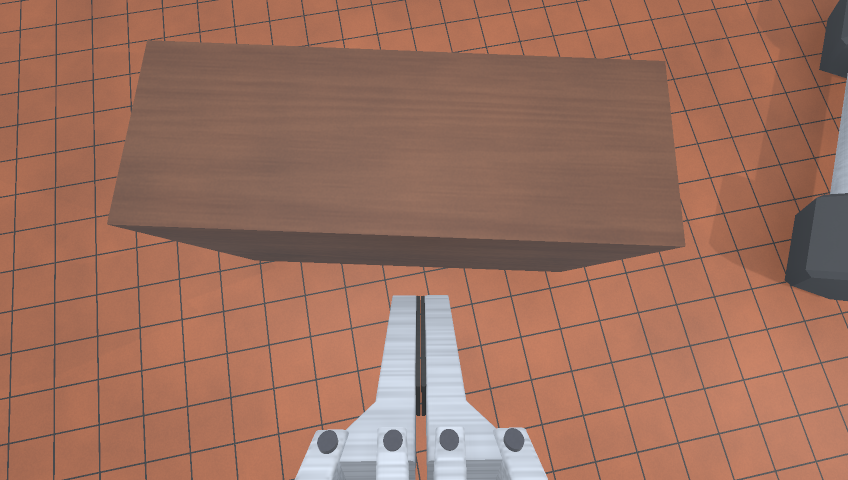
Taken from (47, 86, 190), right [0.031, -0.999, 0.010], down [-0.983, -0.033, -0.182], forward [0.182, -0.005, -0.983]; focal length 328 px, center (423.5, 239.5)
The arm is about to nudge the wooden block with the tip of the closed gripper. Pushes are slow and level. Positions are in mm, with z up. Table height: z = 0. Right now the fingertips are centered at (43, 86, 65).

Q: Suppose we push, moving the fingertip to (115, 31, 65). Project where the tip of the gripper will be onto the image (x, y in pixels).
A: (557, 137)

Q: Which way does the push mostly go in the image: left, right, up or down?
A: up

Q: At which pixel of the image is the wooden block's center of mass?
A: (407, 186)

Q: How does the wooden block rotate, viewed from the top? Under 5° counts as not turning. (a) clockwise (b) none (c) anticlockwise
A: c

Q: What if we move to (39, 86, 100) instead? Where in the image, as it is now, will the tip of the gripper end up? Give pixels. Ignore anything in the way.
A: (420, 330)

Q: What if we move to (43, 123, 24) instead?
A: (345, 306)

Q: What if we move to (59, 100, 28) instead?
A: (392, 275)

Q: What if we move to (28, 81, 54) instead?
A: (432, 349)

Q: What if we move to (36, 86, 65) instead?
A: (419, 332)

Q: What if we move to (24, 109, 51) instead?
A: (362, 357)

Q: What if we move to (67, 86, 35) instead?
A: (421, 257)

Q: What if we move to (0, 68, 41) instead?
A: (458, 416)
